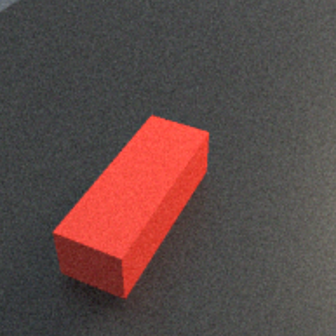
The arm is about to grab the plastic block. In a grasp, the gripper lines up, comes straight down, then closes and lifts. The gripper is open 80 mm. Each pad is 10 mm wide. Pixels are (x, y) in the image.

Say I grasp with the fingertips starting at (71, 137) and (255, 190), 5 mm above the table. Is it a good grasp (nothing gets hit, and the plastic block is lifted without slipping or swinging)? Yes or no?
Yes
